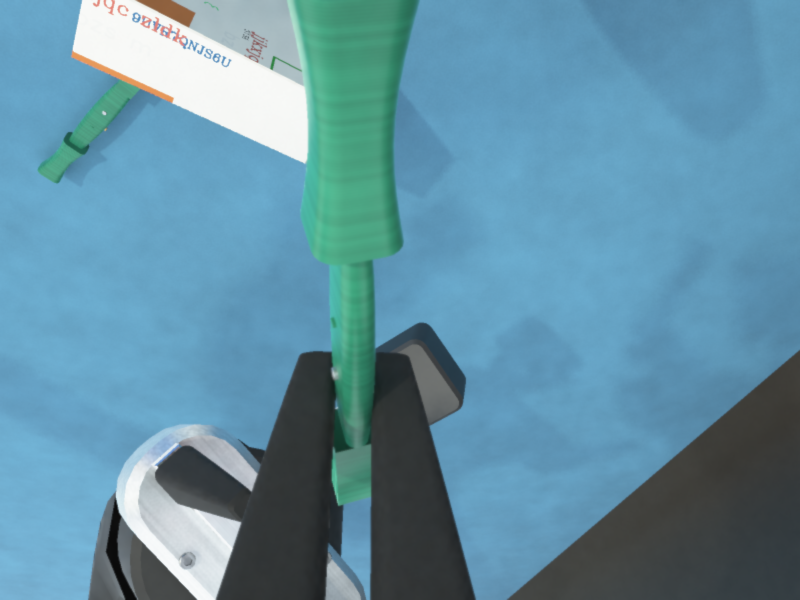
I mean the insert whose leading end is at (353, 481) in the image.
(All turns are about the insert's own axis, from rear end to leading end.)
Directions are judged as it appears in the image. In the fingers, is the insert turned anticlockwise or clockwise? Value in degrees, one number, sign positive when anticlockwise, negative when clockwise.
15.9
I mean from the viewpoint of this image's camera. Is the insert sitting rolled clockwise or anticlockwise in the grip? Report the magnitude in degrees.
anticlockwise, 15.9°
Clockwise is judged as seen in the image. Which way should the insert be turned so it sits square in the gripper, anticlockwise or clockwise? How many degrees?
clockwise, 15.9°
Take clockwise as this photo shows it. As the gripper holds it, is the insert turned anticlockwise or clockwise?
anticlockwise
